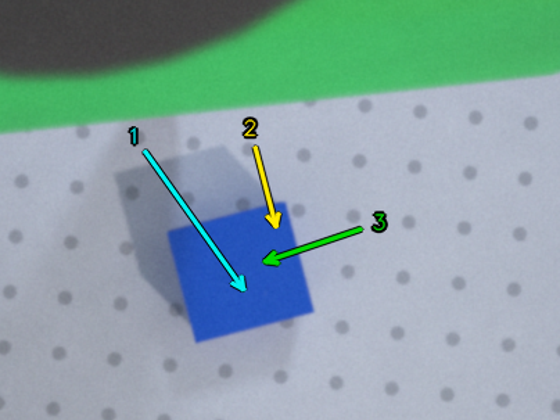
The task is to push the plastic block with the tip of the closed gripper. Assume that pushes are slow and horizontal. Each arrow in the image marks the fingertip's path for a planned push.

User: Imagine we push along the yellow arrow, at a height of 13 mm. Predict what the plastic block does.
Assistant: It slides, and turns clockwise by about 20° (seen from above).
